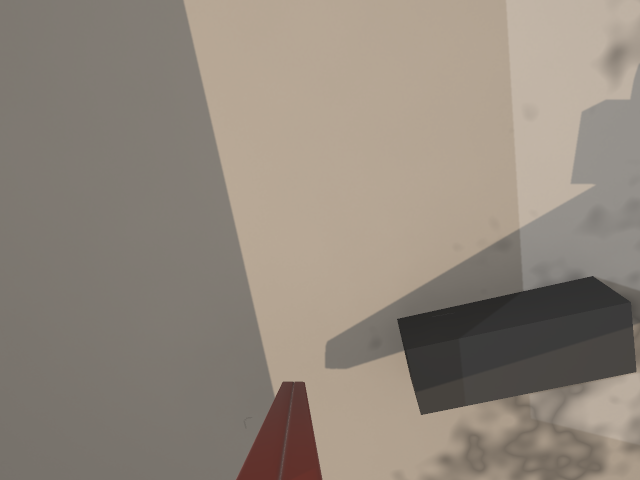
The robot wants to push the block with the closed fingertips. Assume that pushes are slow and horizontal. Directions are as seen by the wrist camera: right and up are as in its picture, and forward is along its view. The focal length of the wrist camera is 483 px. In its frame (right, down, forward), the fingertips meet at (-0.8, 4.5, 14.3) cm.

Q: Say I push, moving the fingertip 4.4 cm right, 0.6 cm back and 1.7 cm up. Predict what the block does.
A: It slides, and turns clockwise by about 10° (seen from above).

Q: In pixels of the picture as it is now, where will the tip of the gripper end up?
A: (448, 340)
